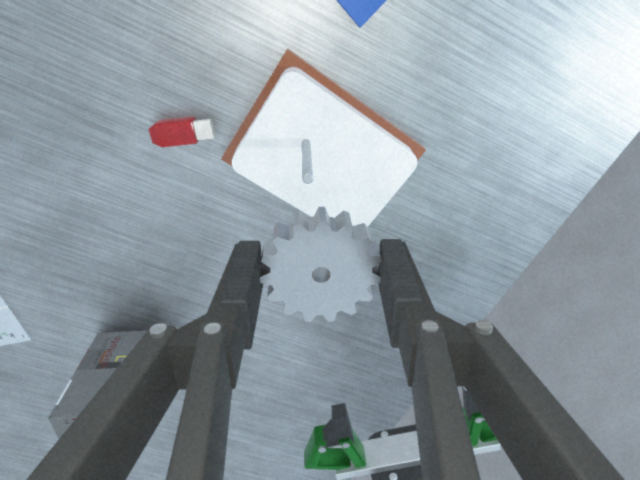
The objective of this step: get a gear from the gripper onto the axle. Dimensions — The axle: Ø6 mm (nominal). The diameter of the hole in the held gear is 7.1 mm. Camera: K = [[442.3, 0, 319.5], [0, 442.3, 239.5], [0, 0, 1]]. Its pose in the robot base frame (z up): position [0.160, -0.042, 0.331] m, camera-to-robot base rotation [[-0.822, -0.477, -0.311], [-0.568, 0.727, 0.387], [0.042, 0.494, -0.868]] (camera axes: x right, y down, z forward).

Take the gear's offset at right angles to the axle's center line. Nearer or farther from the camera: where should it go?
nearer
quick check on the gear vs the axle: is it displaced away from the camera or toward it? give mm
away from the camera, 5.3 mm
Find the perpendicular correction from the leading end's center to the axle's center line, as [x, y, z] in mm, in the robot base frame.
[5.8, -2.2, 0.0]
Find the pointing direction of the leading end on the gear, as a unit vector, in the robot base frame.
[0.00, 0.00, -1.00]
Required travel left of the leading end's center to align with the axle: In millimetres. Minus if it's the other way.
3.3
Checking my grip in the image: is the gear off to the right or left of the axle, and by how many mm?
Right, 3.3 mm
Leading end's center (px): (320, 258)
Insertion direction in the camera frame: [-0.04, -0.49, 0.87]
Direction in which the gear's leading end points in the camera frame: [-0.04, -0.49, 0.87]
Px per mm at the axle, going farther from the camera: 1.8
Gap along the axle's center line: 71.7 mm
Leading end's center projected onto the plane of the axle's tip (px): (314, 188)
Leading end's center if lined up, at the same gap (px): (311, 247)
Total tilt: 0°
